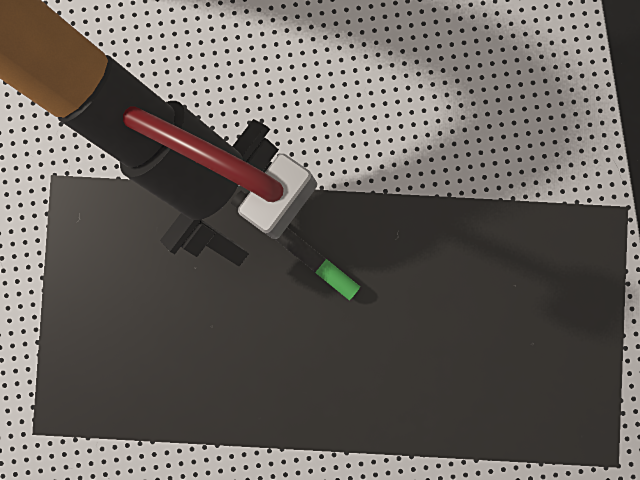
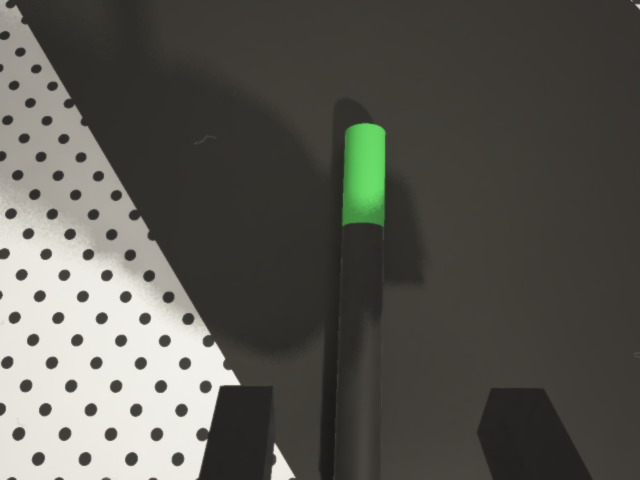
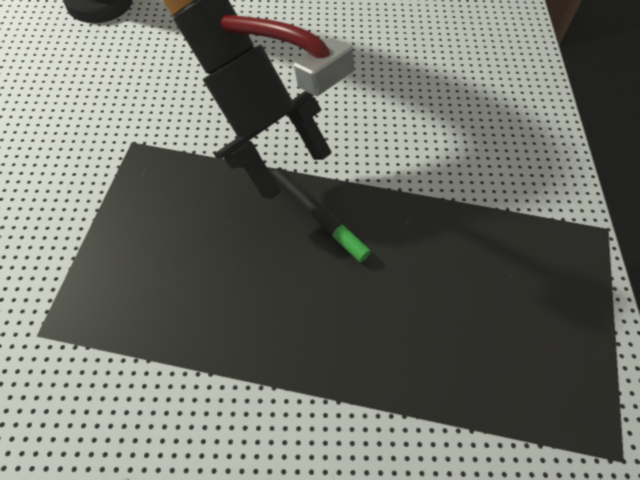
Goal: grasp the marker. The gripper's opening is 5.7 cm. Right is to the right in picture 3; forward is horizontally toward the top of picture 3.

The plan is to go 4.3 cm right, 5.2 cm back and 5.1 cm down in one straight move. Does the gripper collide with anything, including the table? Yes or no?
Yes
